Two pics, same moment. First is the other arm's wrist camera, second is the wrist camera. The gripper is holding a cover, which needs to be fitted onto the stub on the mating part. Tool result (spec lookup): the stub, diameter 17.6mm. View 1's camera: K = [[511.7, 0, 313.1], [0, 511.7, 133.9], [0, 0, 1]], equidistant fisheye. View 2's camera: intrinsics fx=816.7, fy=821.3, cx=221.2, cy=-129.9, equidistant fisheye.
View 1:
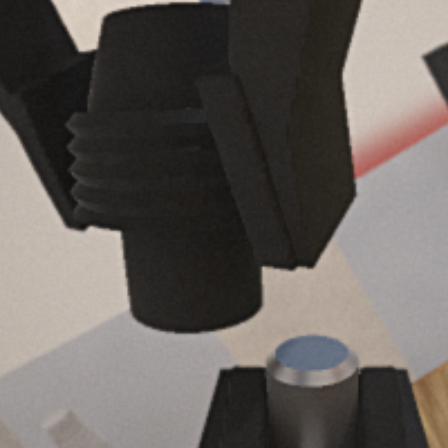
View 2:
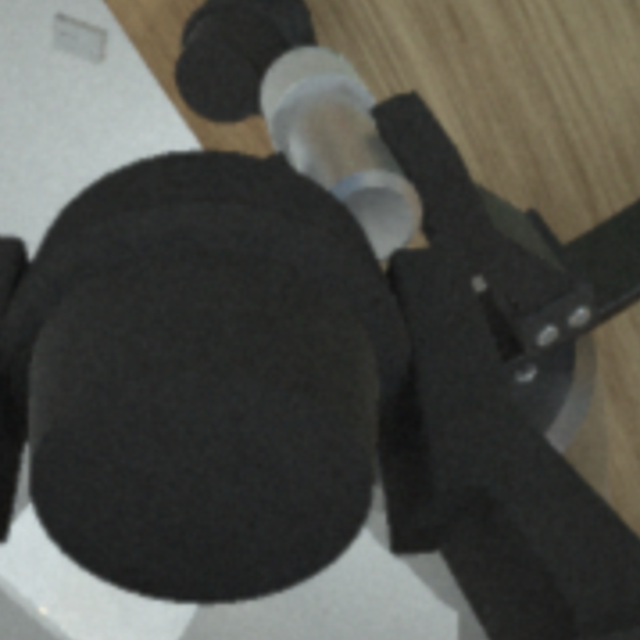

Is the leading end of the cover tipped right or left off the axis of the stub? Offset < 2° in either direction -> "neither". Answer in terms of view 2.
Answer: neither
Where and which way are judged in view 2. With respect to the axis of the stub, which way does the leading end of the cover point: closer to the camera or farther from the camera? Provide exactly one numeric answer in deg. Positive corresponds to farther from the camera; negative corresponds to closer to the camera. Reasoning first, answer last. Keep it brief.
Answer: If it were straight, the cover would be seen about 27° from end-on
It's seen about 25° from end-on
Its back end leans 27 - 25 = 2° closer to the camera, so its leading end points farther from the camera
Answer: 2
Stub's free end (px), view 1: (311, 352)
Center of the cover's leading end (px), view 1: (196, 305)
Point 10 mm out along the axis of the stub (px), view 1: (310, 304)
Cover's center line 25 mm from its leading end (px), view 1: (187, 186)
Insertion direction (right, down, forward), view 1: [0.02, 0.99, 0.10]
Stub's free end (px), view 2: (371, 224)
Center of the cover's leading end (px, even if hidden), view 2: (208, 243)
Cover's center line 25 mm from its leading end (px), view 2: (205, 326)
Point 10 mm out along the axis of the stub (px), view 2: (384, 252)
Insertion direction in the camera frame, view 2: [-0.03, -0.02, 1.00]
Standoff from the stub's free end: 4.5 mm
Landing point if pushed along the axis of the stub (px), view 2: (207, 230)
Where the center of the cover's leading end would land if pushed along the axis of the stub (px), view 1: (198, 324)
